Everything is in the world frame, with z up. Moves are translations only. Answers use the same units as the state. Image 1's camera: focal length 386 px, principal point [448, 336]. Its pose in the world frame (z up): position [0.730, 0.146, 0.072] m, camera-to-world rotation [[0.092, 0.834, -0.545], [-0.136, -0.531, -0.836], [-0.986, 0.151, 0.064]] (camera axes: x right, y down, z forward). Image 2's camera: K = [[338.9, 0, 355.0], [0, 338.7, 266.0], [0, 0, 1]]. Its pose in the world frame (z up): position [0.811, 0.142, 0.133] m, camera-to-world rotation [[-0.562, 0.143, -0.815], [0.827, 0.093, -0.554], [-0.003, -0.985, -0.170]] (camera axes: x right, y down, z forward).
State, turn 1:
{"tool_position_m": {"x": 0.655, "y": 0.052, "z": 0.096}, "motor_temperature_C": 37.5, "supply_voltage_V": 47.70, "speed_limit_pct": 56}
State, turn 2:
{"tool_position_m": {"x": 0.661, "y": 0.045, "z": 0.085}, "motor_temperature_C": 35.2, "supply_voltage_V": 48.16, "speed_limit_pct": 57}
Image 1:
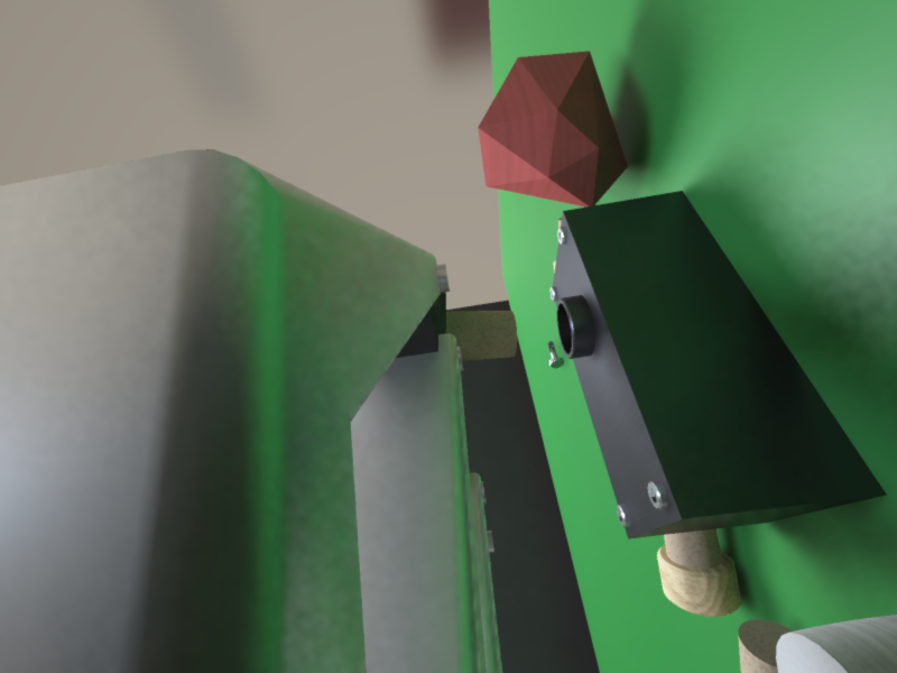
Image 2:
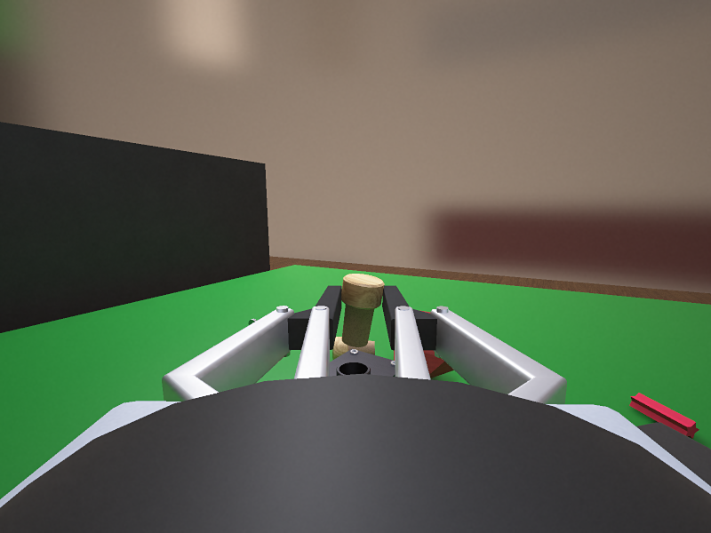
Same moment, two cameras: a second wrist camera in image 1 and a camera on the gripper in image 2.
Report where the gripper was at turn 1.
{"x": 0.655, "y": 0.052, "z": 0.096}
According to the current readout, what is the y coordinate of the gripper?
0.045 m
